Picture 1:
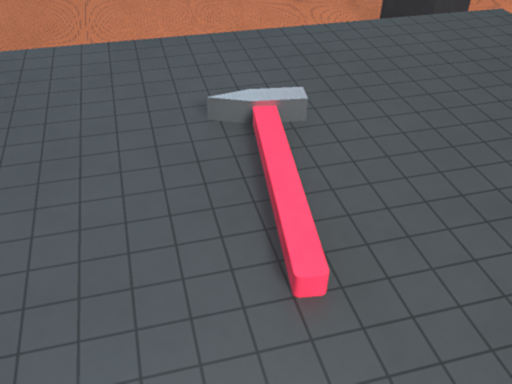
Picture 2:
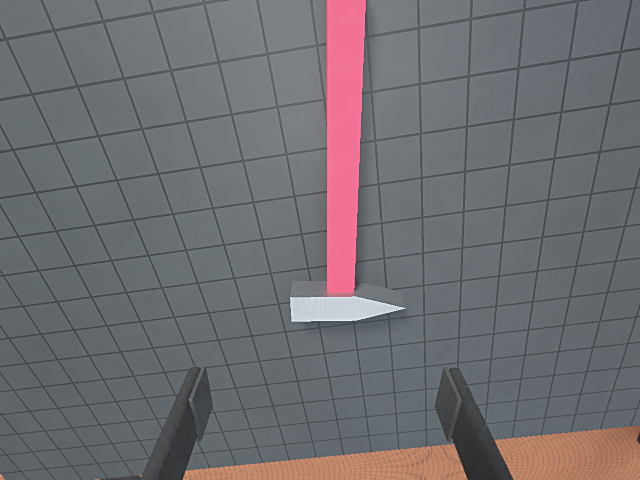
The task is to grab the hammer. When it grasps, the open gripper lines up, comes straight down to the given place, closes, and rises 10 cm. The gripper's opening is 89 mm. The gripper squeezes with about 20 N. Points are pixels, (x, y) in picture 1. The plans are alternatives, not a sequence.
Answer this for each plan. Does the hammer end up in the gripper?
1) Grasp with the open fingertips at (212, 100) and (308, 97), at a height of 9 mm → No.
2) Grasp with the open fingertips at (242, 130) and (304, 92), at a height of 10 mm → Yes.
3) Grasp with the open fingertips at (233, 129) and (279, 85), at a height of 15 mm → Yes.
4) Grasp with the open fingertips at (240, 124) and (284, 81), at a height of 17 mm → Yes.
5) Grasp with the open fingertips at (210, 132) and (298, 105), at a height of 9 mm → No.
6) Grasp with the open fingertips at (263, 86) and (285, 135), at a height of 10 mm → No.
